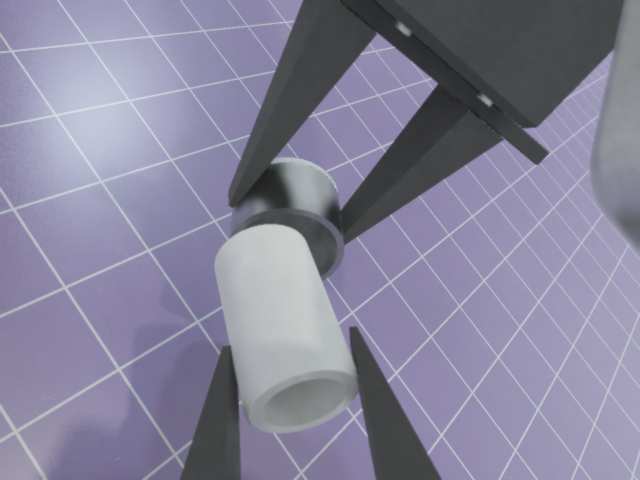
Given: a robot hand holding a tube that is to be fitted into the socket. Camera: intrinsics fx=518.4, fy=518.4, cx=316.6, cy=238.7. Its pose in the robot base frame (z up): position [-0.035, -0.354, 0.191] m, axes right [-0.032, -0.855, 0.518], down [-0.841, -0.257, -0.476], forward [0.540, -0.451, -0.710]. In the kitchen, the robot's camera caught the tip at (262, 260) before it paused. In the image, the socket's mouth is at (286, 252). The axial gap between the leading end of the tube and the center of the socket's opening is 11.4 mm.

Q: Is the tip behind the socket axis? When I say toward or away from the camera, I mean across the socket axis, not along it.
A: no
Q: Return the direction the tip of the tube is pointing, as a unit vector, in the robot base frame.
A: [0.94, 0.10, -0.31]
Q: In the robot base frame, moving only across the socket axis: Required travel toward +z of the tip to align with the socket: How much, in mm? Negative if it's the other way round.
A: -3.4
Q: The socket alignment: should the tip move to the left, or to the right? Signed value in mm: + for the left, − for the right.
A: -7.7
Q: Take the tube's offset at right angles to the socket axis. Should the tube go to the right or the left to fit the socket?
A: It should go to the right.
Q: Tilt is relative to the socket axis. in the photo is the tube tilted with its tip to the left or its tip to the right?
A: left
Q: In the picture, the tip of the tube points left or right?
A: left
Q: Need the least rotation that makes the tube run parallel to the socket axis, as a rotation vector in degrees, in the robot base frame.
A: [-3, -6, -12]
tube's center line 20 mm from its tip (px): (277, 310)
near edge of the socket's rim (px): (288, 213)
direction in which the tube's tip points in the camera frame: [-0.28, -0.67, 0.68]
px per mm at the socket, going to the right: 3.0
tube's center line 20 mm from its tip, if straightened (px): (260, 311)
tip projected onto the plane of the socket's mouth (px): (263, 234)
